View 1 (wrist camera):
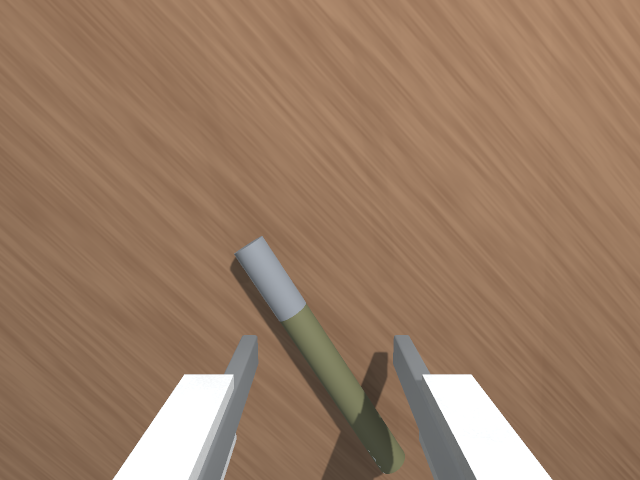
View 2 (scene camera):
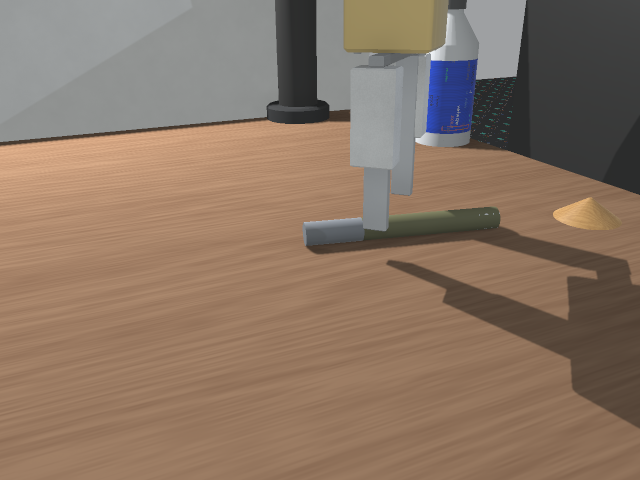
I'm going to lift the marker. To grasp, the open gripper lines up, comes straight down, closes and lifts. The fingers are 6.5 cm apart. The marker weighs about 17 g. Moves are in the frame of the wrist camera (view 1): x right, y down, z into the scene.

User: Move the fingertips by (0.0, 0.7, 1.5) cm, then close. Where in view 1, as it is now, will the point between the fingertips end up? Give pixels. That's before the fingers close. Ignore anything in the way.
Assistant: (325, 355)

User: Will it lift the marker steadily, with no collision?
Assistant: Yes.
